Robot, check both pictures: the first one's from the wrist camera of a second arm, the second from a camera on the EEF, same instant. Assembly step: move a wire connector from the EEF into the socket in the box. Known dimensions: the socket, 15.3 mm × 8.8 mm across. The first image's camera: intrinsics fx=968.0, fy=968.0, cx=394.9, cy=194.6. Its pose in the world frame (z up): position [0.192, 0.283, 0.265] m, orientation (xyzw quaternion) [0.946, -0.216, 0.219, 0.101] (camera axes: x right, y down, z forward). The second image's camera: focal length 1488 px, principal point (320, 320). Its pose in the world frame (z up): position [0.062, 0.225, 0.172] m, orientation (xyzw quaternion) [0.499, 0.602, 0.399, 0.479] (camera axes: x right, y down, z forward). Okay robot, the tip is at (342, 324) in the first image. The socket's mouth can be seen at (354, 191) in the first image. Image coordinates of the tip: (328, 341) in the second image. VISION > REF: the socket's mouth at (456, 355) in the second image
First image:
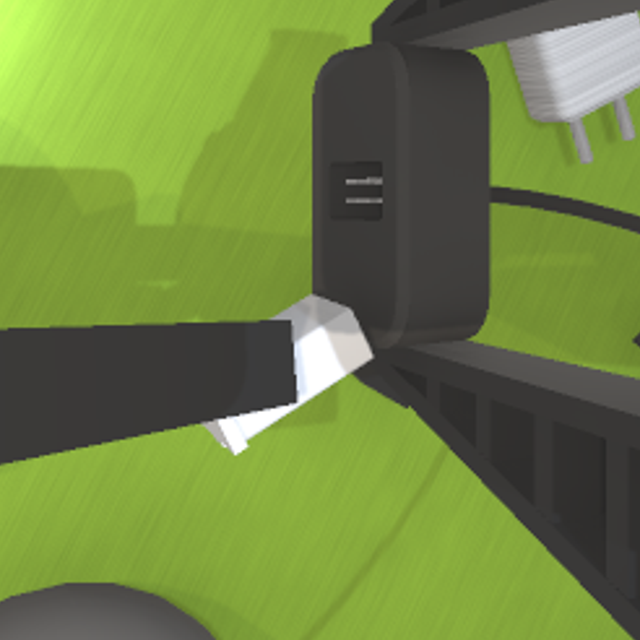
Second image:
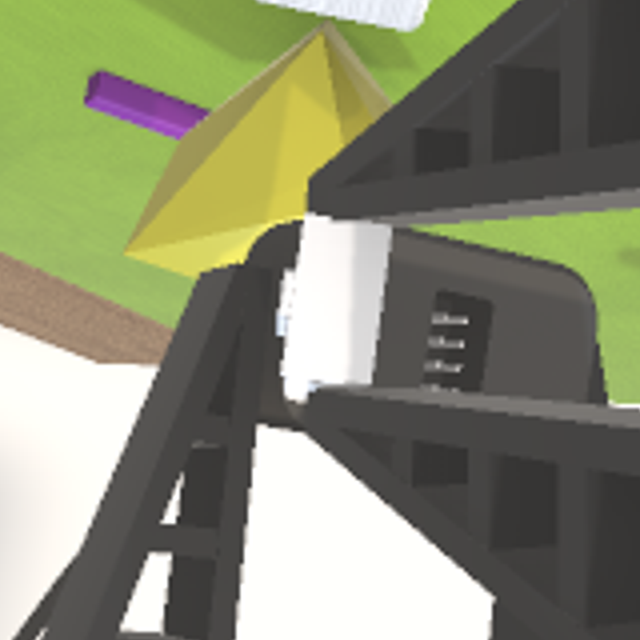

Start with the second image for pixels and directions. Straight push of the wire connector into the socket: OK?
No. Swing the wire connector's tail end 11° down in the image and 27° away from the camera, pivoting on its tip. Shift the wire connector 0.9 mm down in the image and 19.8 mm away from the camera. Then slide it straight in.

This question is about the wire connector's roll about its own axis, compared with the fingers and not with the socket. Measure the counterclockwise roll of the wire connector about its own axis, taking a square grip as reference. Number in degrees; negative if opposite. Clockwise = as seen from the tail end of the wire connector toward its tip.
-8
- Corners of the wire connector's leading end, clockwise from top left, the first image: (311, 292), (352, 307), (375, 358), (333, 339)
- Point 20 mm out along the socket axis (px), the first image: (233, 190)
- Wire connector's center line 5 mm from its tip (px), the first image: (314, 341)
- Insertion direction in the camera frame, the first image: [0.83, 0.00, 0.56]
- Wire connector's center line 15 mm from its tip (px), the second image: (334, 315)
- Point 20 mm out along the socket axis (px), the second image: (555, 361)
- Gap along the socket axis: 3.1 mm
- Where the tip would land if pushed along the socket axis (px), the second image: (316, 340)
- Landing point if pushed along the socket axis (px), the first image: (359, 322)

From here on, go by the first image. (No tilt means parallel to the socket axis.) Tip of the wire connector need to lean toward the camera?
No
